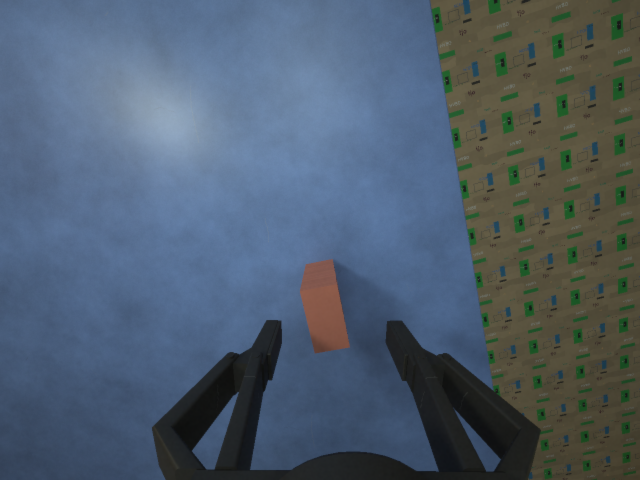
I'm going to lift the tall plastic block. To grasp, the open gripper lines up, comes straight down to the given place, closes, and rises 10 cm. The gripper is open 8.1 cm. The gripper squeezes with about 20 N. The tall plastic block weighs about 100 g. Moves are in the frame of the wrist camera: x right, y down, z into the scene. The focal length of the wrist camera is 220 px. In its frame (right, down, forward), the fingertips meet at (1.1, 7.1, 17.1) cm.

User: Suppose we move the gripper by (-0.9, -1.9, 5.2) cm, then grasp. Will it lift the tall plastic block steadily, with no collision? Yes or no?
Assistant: Yes

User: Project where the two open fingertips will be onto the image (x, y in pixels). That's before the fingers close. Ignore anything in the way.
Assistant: (282, 291) and (361, 291)

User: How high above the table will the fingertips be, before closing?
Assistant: 1.9 cm

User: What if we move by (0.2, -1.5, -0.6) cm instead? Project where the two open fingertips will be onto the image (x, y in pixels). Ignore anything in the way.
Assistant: (283, 314) and (391, 314)

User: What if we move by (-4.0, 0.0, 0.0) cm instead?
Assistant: (230, 331) and (334, 331)

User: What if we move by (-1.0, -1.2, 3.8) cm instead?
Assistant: (278, 301) and (363, 301)

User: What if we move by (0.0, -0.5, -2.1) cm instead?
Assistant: (276, 336) and (395, 336)
